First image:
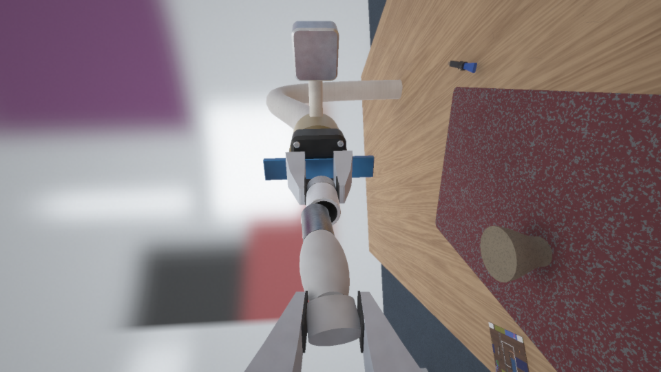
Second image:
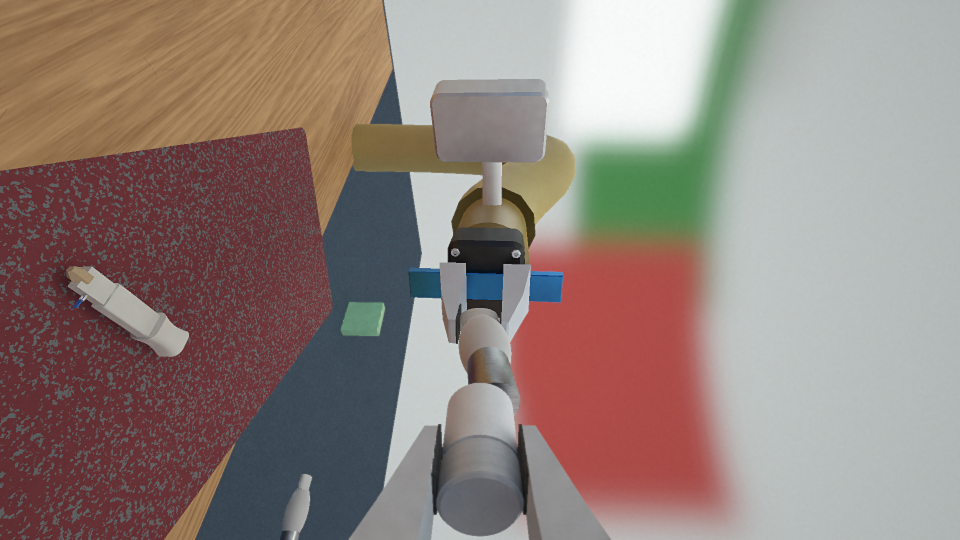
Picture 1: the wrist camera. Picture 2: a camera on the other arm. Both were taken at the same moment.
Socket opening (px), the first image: (323, 213)
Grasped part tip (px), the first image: (314, 214)
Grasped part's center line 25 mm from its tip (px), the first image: (319, 244)
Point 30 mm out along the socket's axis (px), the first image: (326, 245)
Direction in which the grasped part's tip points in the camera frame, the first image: [-0.15, -0.48, 0.86]
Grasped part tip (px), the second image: (495, 403)
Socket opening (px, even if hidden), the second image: (480, 409)
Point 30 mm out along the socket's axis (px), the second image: (480, 356)
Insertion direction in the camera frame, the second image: [0.00, 0.34, -0.94]
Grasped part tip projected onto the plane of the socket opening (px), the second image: (495, 408)
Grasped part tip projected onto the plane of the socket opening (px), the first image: (314, 213)
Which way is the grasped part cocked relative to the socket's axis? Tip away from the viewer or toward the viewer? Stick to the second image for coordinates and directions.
Toward
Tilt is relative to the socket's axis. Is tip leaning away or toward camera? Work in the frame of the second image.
toward
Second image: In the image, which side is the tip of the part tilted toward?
Right
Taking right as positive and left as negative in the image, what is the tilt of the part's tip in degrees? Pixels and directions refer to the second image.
5°
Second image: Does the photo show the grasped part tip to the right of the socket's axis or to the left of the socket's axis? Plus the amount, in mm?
5 mm right
